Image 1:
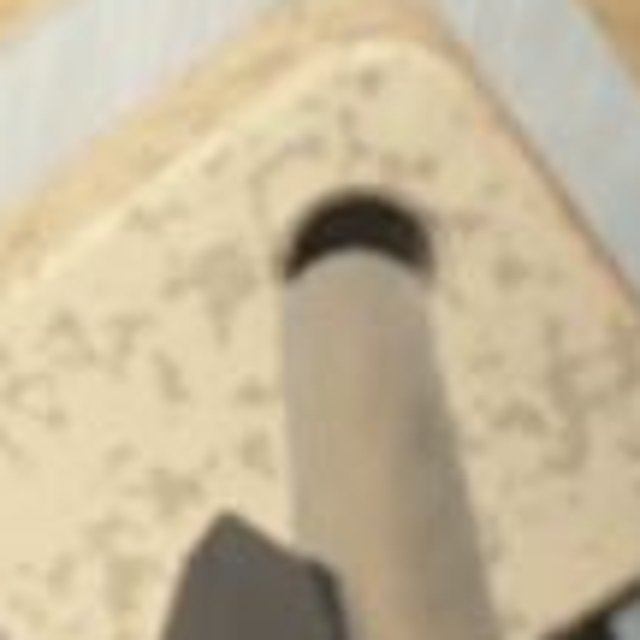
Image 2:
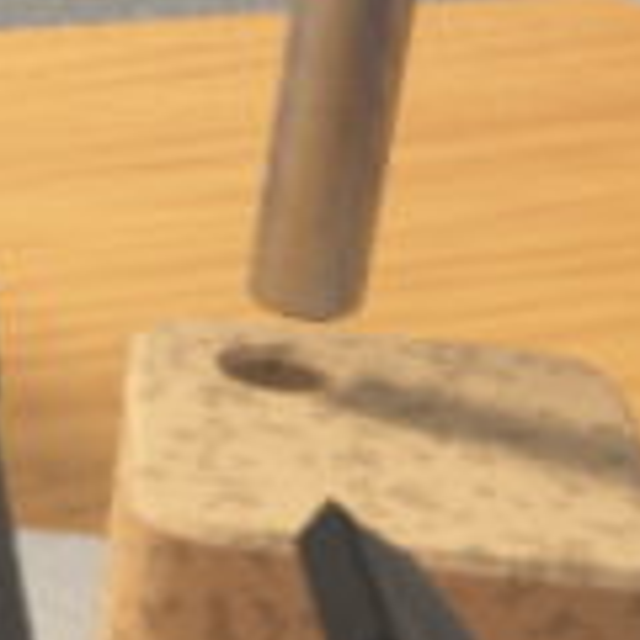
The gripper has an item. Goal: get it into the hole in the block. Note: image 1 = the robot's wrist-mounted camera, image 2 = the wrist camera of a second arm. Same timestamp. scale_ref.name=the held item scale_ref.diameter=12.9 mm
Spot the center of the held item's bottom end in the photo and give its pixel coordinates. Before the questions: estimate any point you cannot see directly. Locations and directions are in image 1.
(354, 323)
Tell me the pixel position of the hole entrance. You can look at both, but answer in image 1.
(362, 274)
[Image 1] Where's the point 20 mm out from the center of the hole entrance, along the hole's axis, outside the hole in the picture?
(377, 343)
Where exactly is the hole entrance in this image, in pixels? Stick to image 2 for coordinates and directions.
(286, 368)
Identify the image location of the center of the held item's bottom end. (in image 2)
(304, 302)
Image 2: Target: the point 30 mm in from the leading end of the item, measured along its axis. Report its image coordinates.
(347, 40)
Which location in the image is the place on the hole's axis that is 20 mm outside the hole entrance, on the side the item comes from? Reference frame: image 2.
(310, 199)
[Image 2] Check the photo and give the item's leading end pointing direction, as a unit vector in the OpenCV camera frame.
[-0.08, 0.92, 0.39]
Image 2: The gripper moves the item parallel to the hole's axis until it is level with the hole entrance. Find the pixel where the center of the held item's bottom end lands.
(293, 375)
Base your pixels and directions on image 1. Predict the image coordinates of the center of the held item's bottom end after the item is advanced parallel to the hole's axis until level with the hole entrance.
(348, 294)
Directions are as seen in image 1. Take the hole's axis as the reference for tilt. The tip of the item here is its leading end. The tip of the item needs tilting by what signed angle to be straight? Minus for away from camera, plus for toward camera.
-2°
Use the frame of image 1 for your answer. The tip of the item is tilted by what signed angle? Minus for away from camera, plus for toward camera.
+2°
